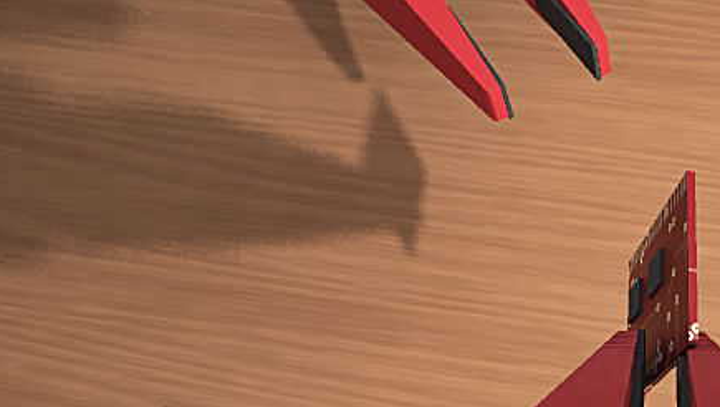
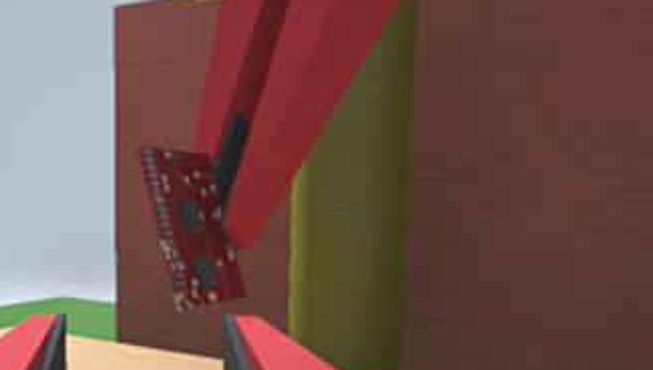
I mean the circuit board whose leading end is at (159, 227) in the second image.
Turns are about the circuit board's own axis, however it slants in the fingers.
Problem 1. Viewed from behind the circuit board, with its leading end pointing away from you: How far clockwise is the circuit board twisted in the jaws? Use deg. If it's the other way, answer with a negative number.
18.2
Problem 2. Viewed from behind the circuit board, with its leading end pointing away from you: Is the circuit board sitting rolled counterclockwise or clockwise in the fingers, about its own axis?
Clockwise
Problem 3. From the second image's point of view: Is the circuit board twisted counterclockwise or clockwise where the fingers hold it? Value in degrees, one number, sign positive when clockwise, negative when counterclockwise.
-18.2
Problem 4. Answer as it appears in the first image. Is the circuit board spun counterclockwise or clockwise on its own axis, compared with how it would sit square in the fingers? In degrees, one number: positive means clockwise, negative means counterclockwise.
18.2
